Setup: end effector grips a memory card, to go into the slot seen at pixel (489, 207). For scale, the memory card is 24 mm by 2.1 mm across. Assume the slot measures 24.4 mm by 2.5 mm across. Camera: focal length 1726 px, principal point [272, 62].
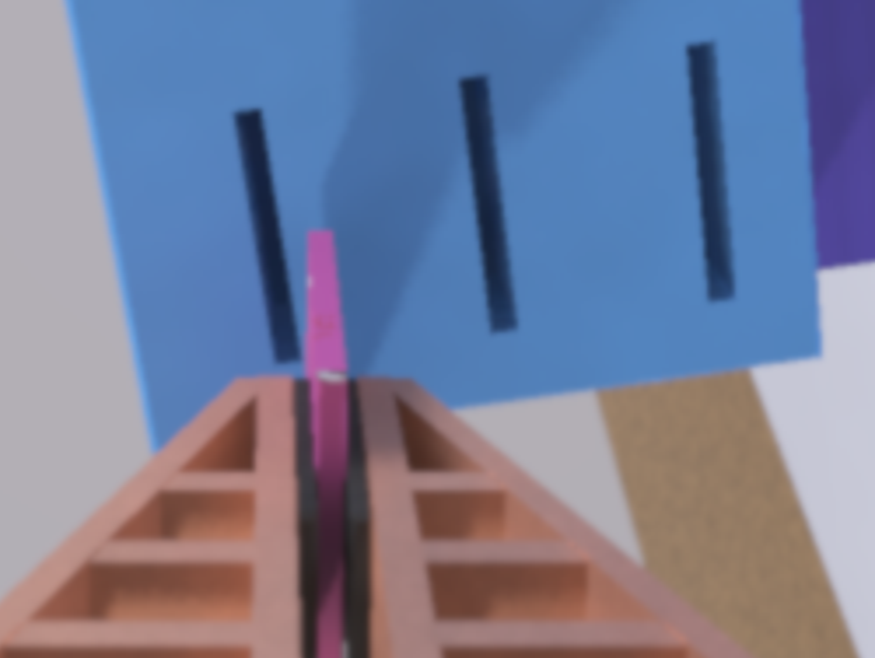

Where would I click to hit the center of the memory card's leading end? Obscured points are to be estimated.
[318, 359]

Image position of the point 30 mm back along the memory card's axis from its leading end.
[329, 522]

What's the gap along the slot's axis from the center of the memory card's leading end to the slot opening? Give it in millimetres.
3 mm

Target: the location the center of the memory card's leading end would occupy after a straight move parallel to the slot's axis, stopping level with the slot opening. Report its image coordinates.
[317, 344]

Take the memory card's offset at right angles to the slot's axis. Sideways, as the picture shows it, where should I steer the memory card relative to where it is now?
Further right

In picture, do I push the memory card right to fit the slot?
Yes

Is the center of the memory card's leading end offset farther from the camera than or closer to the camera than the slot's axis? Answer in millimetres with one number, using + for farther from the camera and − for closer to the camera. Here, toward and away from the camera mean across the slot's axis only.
10

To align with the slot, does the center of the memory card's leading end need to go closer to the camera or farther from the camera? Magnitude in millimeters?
closer, 10 mm

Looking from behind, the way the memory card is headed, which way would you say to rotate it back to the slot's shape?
Counterclockwise.

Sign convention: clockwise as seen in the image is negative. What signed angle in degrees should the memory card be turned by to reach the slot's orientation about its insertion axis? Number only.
9

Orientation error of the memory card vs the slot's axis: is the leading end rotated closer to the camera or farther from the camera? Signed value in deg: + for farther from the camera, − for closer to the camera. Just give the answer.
4

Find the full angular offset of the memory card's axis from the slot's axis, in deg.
4 deg
